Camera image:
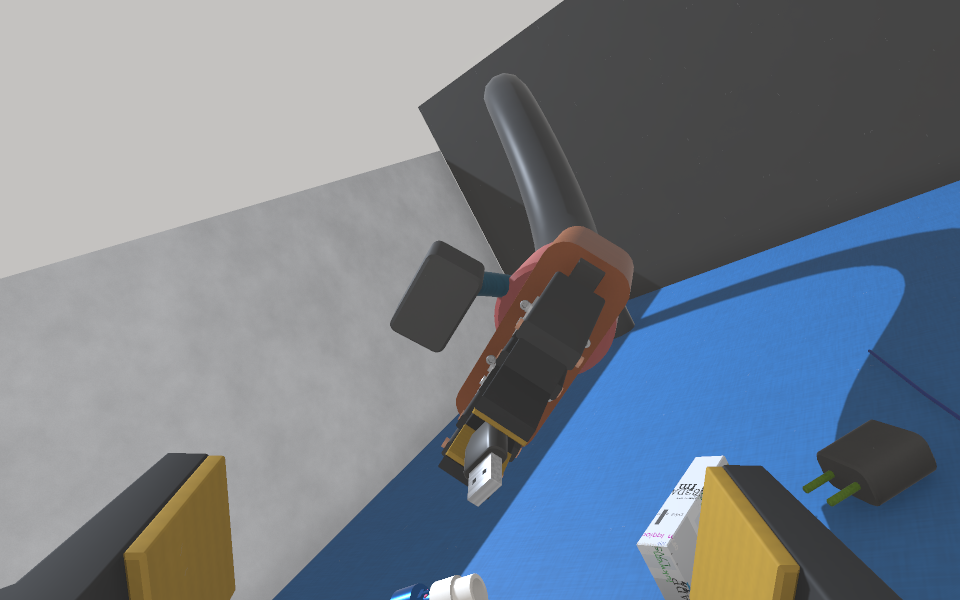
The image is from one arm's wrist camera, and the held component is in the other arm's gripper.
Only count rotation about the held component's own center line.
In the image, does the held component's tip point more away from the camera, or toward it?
toward

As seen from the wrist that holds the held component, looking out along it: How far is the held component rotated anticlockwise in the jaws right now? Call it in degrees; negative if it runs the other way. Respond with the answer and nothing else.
10

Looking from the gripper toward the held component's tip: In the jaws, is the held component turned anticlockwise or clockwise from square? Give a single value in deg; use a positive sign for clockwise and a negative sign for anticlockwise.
-10

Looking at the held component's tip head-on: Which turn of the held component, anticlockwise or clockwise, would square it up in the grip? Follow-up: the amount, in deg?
anticlockwise, 10°
